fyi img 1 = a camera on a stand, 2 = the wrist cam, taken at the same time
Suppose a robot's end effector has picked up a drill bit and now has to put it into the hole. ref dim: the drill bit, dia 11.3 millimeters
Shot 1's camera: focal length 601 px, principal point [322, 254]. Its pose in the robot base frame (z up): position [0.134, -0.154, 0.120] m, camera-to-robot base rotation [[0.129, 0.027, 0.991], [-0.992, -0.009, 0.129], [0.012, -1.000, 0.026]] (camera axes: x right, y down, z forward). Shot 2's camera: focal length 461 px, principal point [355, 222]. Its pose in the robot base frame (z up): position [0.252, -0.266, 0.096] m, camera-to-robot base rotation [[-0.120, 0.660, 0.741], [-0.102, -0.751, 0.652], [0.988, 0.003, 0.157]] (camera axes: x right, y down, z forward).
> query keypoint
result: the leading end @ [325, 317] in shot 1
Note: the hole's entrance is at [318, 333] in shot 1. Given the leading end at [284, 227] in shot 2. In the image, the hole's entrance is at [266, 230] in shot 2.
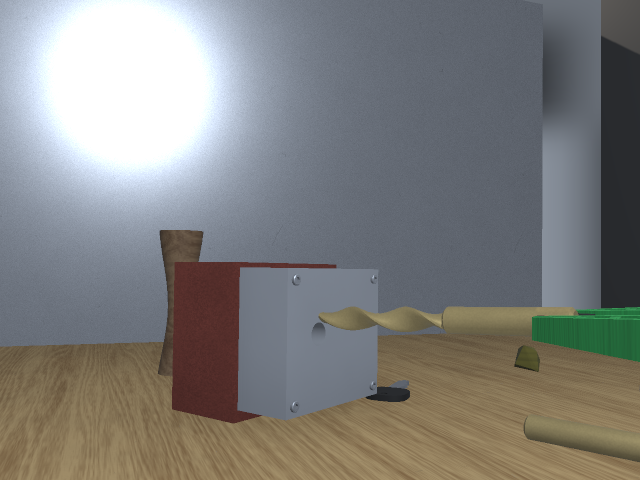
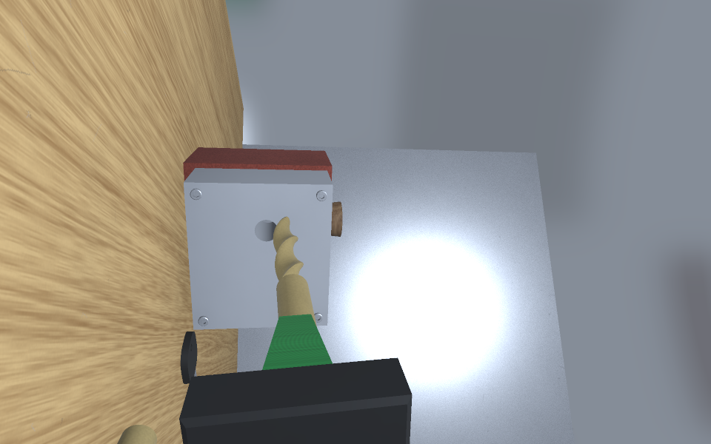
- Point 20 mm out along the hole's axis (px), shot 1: [351, 337]
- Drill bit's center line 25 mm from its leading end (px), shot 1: [369, 318]
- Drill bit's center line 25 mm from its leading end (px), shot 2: [286, 246]
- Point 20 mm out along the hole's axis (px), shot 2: [264, 245]
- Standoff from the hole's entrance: 7 mm
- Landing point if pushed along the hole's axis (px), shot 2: [283, 222]
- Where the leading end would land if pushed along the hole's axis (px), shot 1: [313, 316]

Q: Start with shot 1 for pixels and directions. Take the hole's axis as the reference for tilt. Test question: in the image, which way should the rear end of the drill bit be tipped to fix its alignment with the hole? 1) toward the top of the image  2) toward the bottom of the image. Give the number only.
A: 2

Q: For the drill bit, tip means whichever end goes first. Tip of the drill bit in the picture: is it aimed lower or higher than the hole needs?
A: lower

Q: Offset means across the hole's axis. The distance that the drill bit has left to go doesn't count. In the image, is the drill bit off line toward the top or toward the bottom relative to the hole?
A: Toward the top

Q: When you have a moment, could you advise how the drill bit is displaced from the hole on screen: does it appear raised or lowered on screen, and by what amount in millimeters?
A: Raised, 8 mm

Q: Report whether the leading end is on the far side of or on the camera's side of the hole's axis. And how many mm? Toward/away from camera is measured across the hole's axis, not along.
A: 6 mm to the camera's side

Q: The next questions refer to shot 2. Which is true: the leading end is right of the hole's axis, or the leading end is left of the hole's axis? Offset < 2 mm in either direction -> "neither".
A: Right

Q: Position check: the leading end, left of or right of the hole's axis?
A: Right
